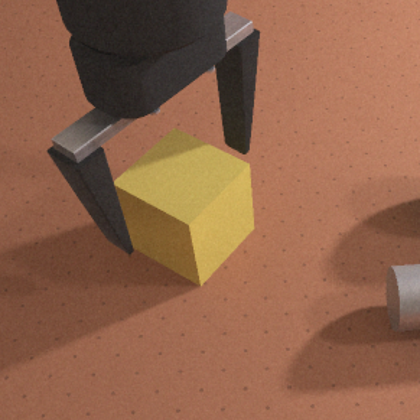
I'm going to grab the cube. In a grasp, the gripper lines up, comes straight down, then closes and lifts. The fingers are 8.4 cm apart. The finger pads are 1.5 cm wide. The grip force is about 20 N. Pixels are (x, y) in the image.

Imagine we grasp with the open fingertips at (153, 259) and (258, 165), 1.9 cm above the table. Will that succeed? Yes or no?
Yes
